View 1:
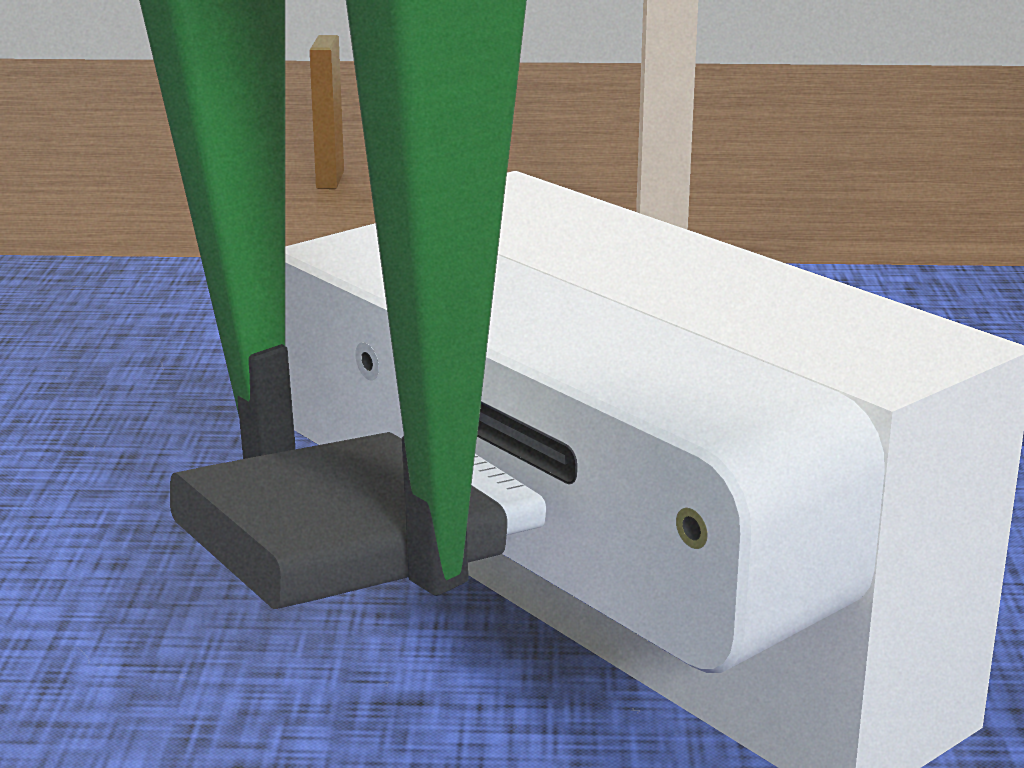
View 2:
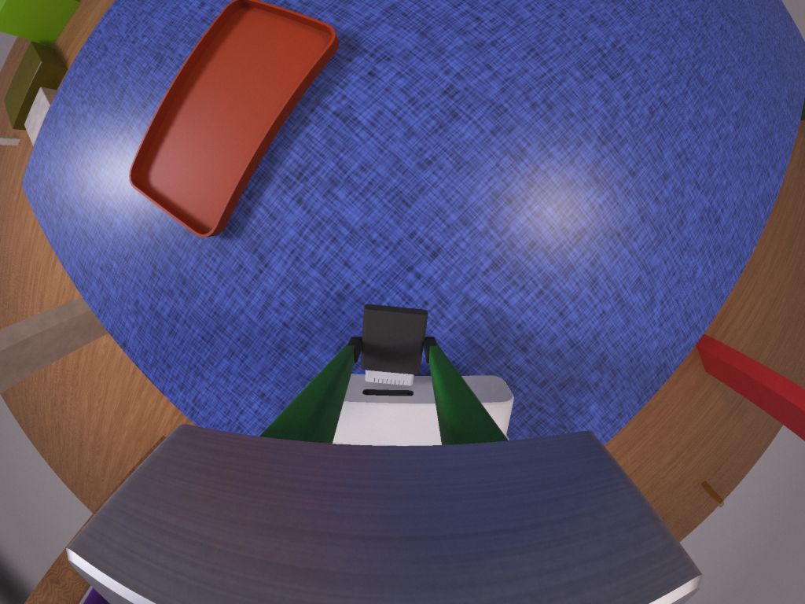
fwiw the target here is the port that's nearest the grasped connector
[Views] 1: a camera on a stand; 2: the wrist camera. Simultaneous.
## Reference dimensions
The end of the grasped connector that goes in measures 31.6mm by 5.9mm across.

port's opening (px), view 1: (512,436)
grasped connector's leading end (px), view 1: (492,479)
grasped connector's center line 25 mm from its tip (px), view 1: (369,506)
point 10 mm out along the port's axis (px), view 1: (468,452)
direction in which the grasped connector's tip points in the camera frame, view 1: [0.81, -0.14, 0.57]
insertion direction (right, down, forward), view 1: [0.76, -0.26, 0.59]
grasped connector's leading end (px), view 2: (388,381)
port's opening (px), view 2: (388,392)
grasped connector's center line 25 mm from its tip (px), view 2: (392,349)
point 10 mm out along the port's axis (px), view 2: (388,379)
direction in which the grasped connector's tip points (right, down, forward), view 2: [-0.10, 0.93, 0.35]
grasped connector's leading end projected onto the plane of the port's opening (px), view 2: (388,387)
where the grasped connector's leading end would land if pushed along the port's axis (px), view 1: (511,472)
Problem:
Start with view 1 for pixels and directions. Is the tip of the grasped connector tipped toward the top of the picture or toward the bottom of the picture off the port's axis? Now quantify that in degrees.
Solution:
down, 8°
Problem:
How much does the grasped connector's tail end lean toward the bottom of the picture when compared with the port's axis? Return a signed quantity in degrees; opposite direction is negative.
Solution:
-8
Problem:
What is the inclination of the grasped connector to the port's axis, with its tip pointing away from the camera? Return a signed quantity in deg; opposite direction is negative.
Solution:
-1
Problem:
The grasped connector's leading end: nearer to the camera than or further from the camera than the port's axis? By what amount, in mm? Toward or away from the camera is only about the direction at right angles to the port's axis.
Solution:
further, 4 mm
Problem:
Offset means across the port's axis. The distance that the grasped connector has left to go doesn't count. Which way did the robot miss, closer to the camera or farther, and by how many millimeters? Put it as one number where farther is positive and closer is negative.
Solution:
+4 mm
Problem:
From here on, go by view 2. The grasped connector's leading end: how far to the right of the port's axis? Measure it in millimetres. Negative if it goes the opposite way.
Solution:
+1
